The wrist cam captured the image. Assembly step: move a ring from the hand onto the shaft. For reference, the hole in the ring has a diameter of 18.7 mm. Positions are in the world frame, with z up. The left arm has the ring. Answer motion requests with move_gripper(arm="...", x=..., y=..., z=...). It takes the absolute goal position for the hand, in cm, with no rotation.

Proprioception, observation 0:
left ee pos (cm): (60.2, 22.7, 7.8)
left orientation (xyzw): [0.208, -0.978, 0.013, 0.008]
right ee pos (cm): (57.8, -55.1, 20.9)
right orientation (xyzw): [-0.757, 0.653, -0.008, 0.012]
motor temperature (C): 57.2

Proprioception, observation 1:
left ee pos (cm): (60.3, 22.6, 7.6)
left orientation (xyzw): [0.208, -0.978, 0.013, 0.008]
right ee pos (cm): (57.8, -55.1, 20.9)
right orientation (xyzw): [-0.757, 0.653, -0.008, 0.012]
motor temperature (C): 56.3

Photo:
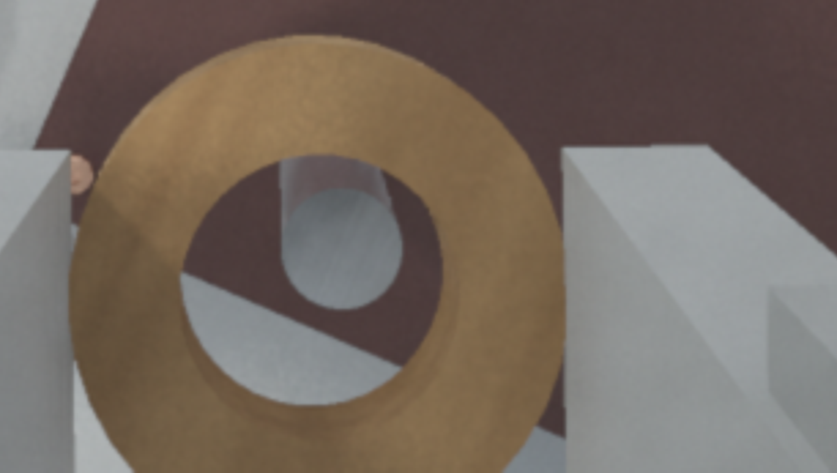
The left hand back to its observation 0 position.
move_gripper(arm="left", x=60.2, y=22.7, z=7.8)
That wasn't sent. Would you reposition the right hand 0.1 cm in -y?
move_gripper(arm="right", x=57.8, y=-55.2, z=20.9)
